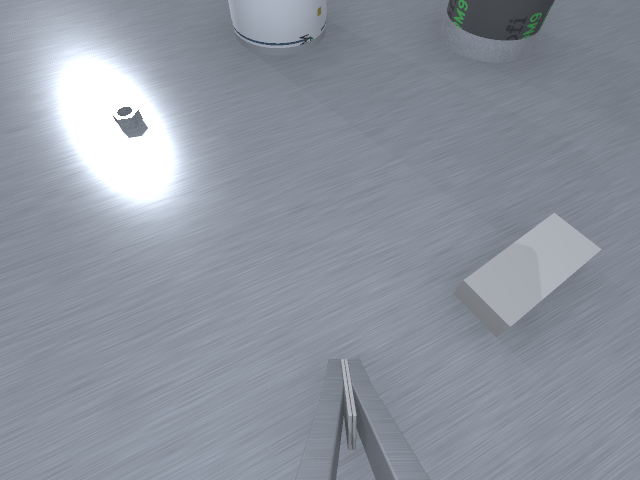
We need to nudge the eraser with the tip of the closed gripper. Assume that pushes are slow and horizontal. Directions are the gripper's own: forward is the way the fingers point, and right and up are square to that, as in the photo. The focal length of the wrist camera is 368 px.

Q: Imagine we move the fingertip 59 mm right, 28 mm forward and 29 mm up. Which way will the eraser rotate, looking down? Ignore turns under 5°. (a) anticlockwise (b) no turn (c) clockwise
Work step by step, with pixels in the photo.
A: The push goes from (344, 373) to (479, 272).
In the photo, it goes mostly right.
The center of mass is at (526, 271).
The push's line passes above the center of mass.
Pushing right, above the center of mass, turns it clockwise.
Answer: c

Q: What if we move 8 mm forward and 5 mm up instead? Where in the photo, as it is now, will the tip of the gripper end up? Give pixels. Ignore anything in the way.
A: (342, 349)

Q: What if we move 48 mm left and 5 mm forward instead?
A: (213, 367)
